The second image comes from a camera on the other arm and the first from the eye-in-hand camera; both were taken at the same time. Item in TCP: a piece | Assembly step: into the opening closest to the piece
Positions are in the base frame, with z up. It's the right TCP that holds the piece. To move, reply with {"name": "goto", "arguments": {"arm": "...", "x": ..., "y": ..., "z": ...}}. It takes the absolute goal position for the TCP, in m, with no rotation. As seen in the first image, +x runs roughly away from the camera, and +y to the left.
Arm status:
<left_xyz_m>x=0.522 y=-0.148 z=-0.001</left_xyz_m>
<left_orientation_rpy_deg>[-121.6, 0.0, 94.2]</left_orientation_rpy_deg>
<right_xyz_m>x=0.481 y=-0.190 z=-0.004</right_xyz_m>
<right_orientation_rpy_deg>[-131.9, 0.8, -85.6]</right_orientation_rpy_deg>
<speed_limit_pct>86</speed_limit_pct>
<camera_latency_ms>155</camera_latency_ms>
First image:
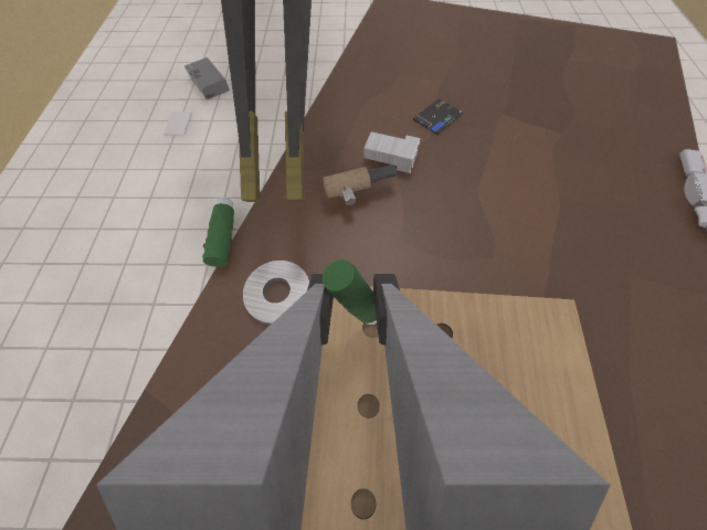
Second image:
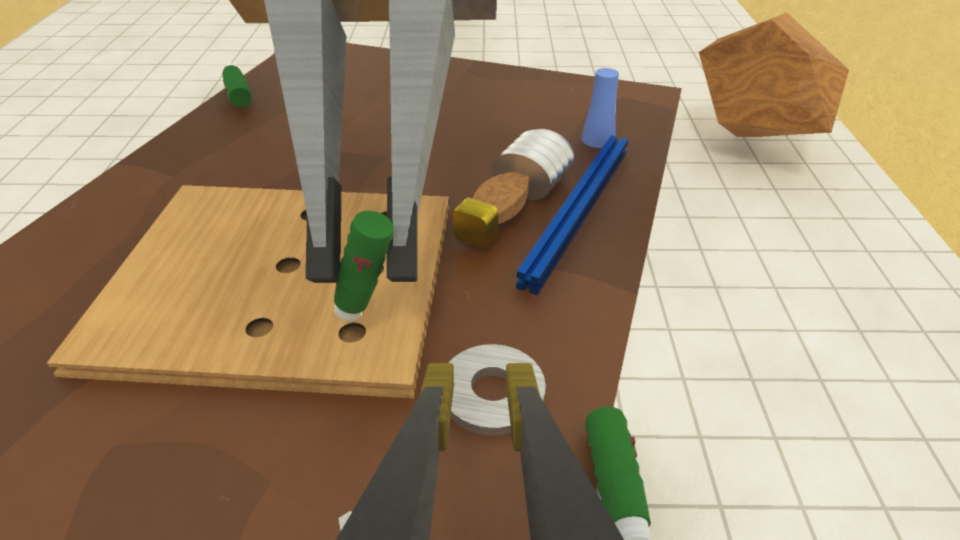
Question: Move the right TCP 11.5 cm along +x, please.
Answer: {"name": "goto", "arguments": {"arm": "right", "x": 0.596, "y": -0.190, "z": -0.004}}

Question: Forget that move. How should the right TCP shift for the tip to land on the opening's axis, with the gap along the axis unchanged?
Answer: {"name": "goto", "arguments": {"arm": "right", "x": 0.478, "y": -0.191, "z": -0.004}}
